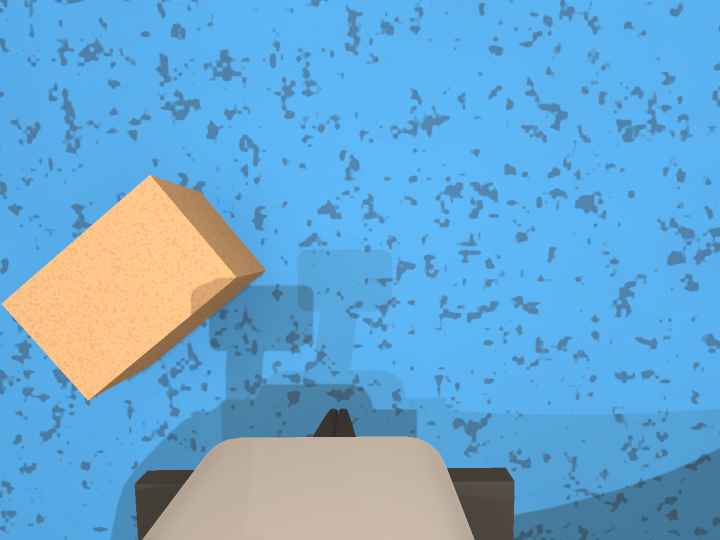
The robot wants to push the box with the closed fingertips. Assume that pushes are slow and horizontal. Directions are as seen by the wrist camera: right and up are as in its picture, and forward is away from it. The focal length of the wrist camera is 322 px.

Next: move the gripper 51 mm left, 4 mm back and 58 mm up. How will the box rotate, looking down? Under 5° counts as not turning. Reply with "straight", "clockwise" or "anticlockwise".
anticlockwise

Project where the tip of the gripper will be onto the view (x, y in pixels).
[207, 269]

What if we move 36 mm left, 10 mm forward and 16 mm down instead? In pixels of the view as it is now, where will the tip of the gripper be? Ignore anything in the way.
[256, 442]

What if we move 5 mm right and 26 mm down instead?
[350, 478]
